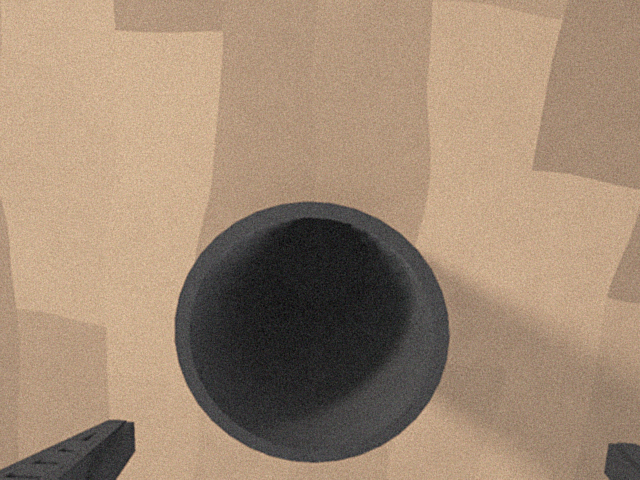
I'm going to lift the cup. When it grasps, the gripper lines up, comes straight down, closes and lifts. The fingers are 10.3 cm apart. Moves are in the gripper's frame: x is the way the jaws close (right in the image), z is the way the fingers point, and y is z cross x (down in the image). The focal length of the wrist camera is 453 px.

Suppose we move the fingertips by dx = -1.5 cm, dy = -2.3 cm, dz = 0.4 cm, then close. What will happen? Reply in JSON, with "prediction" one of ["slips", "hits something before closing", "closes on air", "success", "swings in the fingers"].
{"prediction": "closes on air"}

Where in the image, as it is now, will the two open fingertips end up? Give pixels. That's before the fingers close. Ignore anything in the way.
(74, 328) and (537, 347)

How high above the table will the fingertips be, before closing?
9.1 cm
